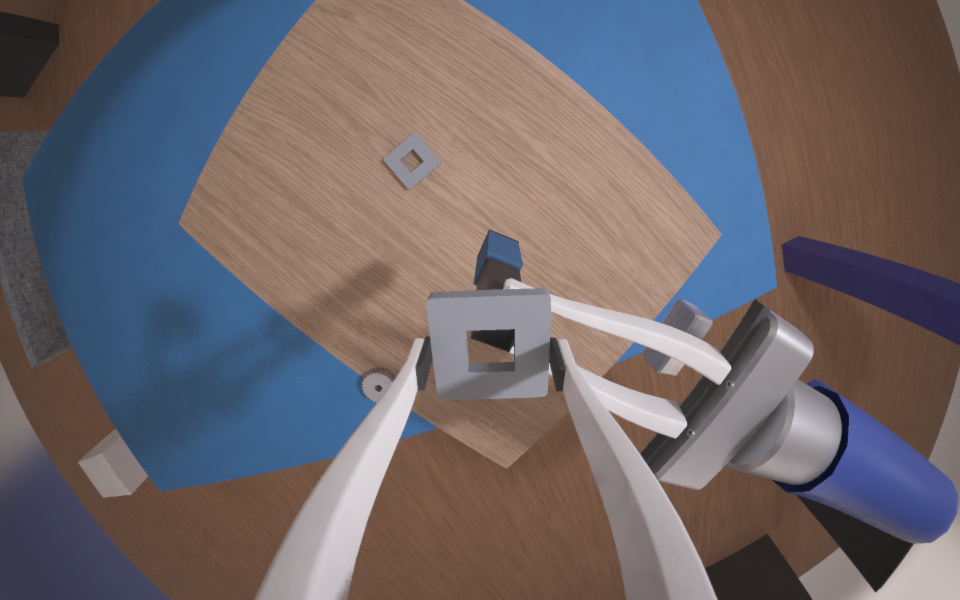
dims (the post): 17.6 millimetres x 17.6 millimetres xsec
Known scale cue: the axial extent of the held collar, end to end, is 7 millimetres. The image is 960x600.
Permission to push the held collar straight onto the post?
No. Swing the held collar's back end 2.7 degrees to the far side, pivoting on its leading end. Roll it 25.1 degrees clockwise, as seen from its back end. Move the held collar 3.0 mm right and 1.2 mm to the near side. Then slide it straight on.
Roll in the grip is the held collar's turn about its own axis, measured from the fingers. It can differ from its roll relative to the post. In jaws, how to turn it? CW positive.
+2.4°
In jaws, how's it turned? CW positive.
-2.4°
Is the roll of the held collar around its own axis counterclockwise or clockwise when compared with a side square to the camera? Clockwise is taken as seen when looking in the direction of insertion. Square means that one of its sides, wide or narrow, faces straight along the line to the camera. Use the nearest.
Counterclockwise
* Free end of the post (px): [498, 330]
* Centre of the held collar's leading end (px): [490, 342]
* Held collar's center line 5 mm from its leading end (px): [490, 349]
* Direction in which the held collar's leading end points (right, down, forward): [0.03, -0.38, 0.93]
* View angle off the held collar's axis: 28.7 degrees
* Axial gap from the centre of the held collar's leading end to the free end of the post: 7.5 mm
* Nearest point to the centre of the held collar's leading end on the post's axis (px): [498, 340]
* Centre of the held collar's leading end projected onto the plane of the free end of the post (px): [490, 333]
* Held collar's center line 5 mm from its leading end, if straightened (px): [490, 349]
